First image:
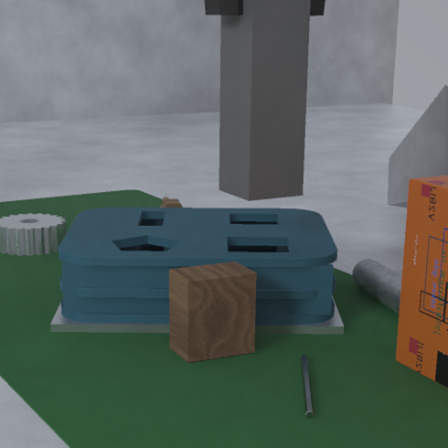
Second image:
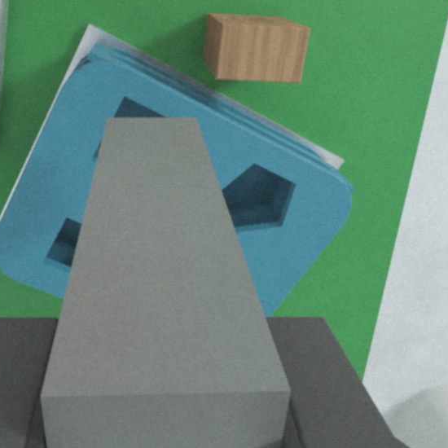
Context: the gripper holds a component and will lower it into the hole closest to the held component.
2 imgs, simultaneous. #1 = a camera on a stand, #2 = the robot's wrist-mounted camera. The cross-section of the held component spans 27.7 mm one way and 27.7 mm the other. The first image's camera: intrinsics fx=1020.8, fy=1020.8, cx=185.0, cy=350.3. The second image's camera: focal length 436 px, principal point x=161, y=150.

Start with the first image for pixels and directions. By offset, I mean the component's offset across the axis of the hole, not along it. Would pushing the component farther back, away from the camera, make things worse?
No
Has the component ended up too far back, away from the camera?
No
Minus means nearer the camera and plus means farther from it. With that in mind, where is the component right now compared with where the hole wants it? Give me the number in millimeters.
-7.0 mm
